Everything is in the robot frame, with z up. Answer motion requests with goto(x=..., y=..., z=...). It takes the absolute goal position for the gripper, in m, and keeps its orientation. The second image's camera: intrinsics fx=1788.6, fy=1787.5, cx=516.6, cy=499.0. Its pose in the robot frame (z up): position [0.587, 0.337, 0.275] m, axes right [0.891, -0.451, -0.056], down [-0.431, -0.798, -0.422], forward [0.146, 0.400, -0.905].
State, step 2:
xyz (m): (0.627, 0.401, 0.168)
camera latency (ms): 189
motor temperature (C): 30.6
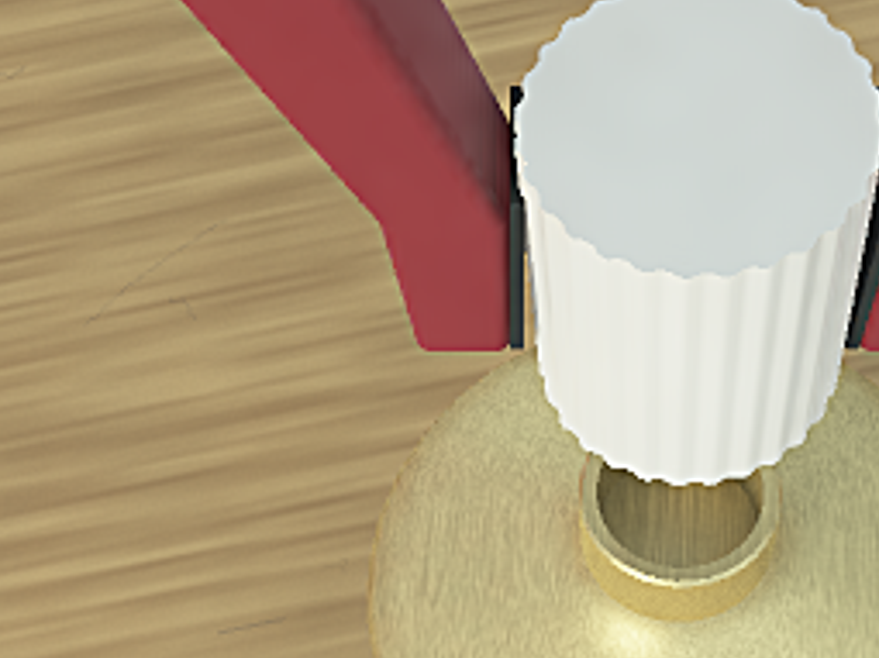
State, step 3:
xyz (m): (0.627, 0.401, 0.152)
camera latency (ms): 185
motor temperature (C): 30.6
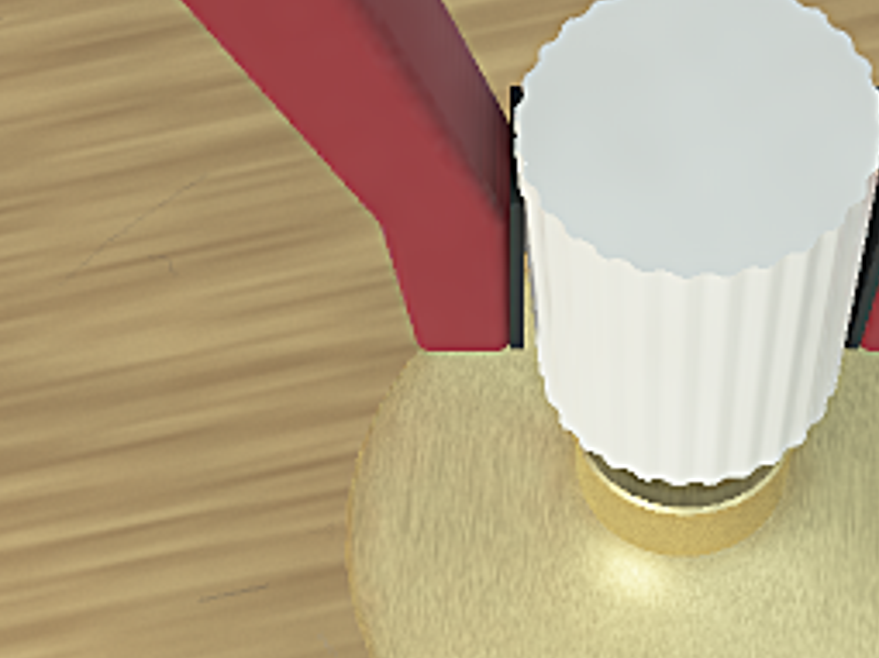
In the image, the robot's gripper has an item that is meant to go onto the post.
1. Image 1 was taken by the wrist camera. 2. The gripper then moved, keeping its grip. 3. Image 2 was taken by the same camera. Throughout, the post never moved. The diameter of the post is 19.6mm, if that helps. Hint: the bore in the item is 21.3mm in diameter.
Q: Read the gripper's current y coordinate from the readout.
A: 0.401

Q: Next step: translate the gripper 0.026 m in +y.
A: goto(x=0.627, y=0.427, z=0.152)

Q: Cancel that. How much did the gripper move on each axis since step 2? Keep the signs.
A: (0.000, 0.000, -0.016)
